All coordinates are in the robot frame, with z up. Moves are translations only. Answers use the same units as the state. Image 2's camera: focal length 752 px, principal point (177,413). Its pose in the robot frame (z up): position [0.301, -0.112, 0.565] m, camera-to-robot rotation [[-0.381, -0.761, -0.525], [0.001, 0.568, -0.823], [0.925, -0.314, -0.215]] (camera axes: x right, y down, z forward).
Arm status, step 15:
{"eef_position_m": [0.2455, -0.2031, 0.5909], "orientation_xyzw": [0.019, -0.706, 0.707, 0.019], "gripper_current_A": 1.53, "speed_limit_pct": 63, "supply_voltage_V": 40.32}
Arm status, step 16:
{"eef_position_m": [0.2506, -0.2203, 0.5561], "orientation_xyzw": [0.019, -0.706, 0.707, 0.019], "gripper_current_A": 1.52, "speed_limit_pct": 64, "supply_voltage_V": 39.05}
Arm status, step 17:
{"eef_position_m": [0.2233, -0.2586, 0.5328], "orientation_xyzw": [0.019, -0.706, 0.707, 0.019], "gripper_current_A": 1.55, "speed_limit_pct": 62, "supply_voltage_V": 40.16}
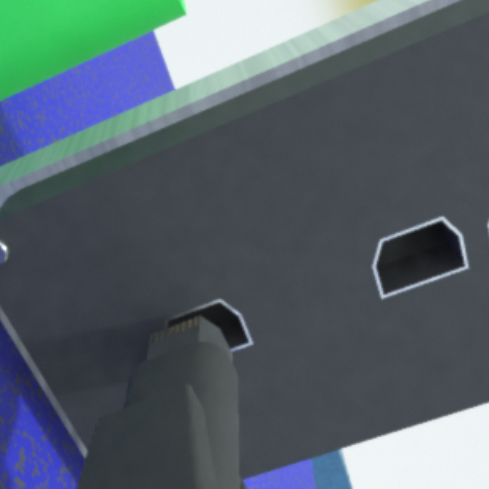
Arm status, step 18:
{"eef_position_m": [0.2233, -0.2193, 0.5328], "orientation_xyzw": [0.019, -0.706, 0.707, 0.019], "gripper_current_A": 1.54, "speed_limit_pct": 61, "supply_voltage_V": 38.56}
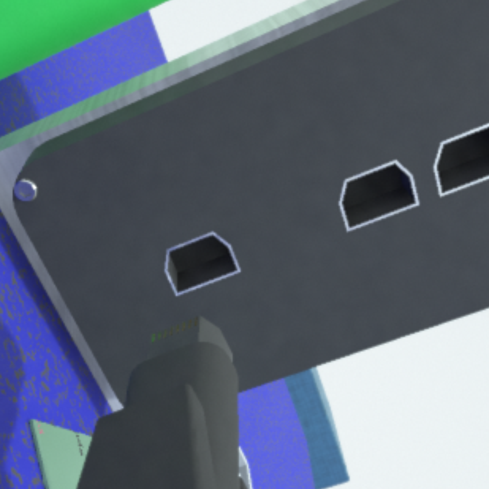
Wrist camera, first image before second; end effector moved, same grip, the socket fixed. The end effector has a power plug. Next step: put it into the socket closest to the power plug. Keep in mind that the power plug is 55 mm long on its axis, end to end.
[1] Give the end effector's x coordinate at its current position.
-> 0.2233

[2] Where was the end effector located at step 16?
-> [0.2506, -0.2203, 0.5561]

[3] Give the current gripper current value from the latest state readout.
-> 1.54 A
